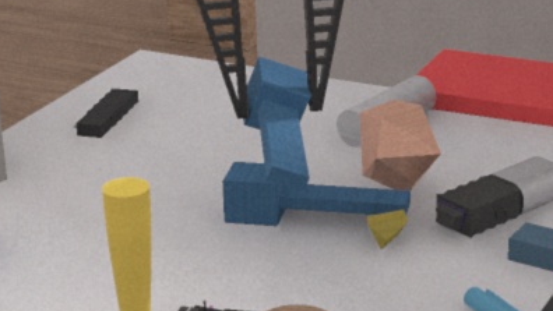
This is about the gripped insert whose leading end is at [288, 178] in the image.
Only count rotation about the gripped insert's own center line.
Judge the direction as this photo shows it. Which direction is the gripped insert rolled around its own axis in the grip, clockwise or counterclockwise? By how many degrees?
Clockwise, 22.5°
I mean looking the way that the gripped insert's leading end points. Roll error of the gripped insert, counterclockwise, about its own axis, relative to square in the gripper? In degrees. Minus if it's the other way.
+22.5
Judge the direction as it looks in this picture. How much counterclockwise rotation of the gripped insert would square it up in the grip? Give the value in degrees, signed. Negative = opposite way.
+22.5
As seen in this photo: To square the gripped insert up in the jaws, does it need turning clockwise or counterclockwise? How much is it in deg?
Counterclockwise, 22.5°
